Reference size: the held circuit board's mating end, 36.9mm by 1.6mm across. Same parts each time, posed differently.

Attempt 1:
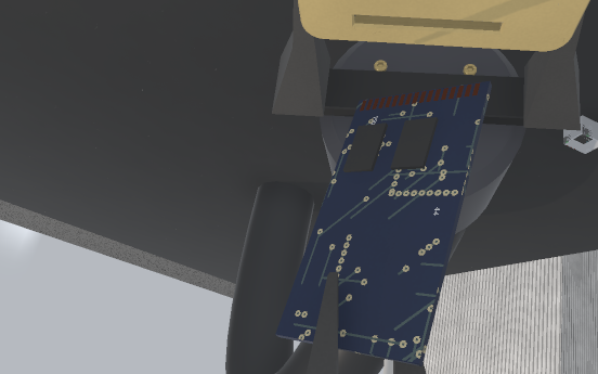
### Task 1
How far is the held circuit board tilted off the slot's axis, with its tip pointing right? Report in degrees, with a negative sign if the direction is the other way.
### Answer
11
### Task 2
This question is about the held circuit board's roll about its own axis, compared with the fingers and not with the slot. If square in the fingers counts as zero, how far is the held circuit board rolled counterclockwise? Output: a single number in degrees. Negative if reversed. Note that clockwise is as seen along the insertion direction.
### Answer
30
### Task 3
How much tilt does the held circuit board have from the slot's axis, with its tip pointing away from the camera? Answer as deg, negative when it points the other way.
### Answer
0
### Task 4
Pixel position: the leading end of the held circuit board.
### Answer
(420, 93)
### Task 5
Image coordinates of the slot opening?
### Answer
(427, 24)
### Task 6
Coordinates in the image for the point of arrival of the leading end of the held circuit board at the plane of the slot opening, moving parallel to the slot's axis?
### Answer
(424, 36)

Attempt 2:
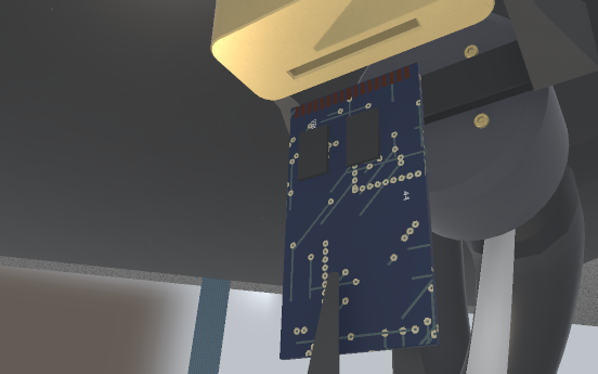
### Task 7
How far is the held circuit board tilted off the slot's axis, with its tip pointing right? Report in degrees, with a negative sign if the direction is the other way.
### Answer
0
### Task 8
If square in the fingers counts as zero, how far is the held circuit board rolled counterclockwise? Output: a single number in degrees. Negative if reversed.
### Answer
27
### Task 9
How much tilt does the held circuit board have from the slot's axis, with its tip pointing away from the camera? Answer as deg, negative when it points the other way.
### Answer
0
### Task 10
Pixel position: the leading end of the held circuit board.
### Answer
(351, 87)
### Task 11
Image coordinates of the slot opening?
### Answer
(350, 51)
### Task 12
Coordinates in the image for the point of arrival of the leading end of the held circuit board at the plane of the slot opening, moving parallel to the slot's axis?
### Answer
(351, 51)

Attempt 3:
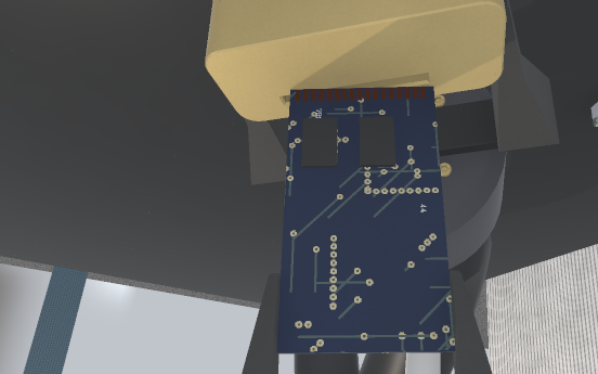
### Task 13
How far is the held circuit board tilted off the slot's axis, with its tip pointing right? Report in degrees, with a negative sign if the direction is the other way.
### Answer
0
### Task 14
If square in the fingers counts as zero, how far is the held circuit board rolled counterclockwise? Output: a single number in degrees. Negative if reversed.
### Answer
0
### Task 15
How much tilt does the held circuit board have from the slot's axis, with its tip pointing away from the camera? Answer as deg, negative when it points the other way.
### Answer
0
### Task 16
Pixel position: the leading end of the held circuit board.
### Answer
(361, 89)
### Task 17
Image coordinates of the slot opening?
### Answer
(353, 90)
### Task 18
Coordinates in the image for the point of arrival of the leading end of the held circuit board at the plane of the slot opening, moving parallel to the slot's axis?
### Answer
(361, 88)

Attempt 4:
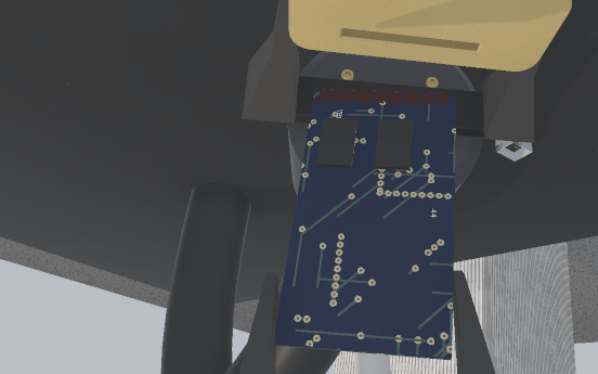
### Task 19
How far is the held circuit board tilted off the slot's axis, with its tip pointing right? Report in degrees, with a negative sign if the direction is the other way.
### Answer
4
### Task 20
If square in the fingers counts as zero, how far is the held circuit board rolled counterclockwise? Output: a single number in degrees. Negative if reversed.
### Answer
3
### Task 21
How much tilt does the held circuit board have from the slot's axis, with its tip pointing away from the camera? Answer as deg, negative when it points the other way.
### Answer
1
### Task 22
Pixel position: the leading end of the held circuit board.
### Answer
(384, 92)
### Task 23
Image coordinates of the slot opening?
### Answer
(411, 41)
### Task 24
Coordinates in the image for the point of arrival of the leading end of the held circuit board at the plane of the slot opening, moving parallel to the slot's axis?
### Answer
(385, 39)

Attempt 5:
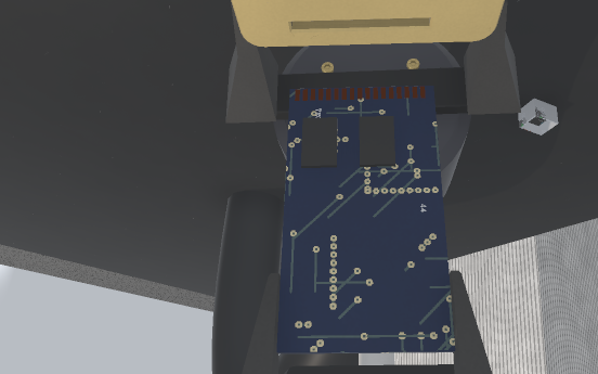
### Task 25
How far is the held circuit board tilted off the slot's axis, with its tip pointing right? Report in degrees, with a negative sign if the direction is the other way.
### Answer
0
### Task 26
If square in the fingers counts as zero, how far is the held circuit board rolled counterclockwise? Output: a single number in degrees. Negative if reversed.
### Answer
0
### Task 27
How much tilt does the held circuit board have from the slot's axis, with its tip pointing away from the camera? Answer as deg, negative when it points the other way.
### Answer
0
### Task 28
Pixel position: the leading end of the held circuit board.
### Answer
(361, 88)
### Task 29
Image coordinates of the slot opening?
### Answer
(360, 25)
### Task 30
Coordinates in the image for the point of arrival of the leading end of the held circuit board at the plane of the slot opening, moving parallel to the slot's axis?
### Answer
(360, 25)

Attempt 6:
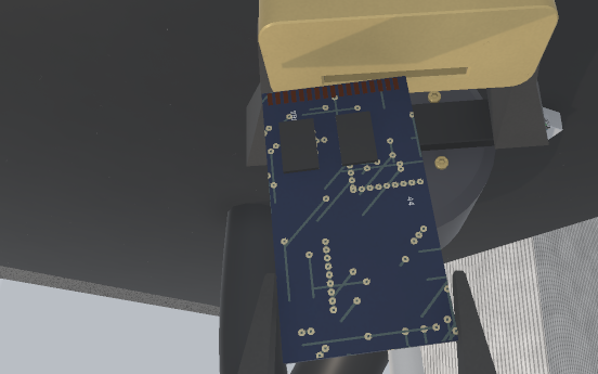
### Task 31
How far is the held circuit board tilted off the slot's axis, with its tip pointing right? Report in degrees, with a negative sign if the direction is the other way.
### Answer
-4
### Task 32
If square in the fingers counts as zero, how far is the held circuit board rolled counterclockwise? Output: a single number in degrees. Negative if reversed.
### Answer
0
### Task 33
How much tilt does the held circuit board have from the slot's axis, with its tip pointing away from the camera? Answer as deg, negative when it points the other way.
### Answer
-1
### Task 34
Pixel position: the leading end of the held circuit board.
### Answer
(333, 86)
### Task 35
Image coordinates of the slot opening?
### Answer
(395, 76)
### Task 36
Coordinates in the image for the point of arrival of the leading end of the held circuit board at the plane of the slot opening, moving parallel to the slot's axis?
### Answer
(333, 70)
